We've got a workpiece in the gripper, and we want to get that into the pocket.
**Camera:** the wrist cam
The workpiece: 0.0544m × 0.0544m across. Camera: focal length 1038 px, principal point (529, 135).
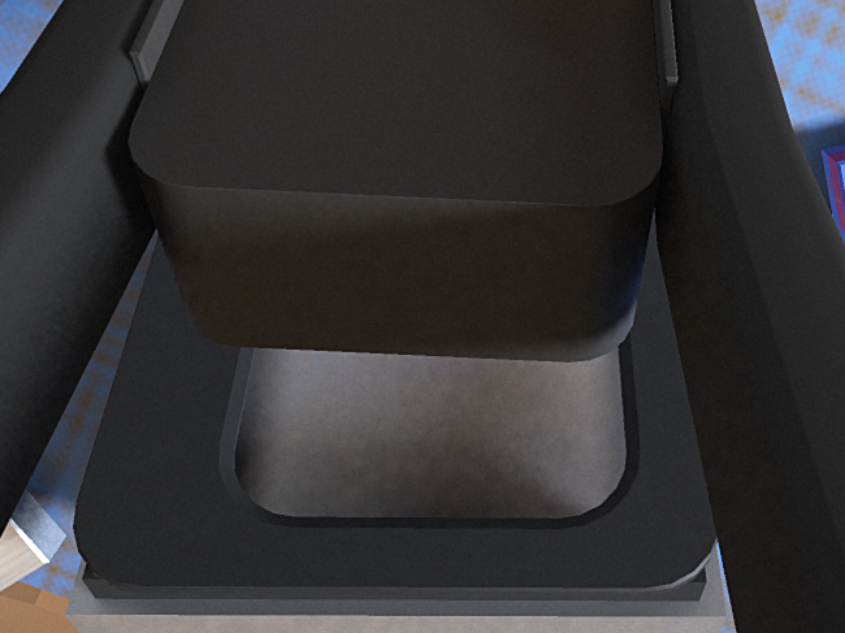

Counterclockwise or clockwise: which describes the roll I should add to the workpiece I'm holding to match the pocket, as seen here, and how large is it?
Counterclockwise, 2°.
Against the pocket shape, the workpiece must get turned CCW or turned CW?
CCW
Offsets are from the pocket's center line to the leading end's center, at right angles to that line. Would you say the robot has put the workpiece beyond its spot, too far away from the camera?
No
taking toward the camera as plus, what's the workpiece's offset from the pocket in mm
+4 mm
